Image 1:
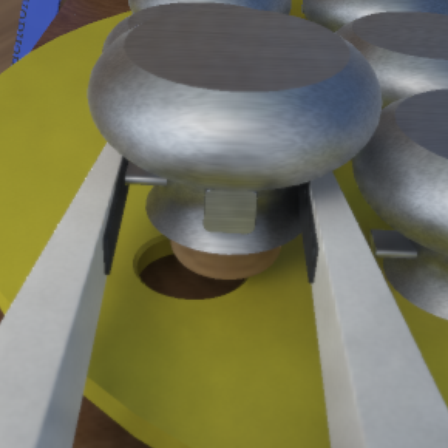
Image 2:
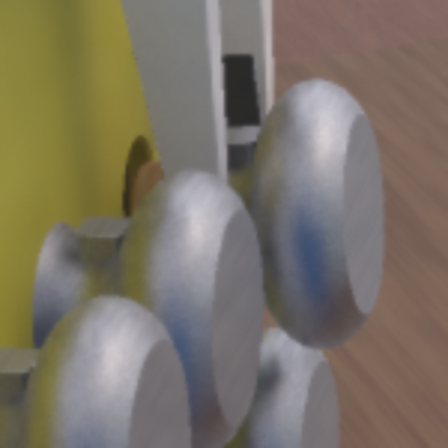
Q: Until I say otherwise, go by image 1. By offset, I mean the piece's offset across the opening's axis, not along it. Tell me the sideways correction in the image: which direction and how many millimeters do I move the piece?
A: Left, 6 mm
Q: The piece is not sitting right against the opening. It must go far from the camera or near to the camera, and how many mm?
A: Near to the camera, by 2 mm.
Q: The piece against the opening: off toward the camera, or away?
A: away
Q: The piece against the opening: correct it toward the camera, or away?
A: toward the camera
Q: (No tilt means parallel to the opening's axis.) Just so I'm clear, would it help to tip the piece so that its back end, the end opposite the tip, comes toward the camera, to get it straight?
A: No
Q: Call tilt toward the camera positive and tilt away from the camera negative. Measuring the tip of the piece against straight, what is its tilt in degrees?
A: -2.8°
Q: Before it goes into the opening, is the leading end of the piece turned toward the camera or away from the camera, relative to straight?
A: away
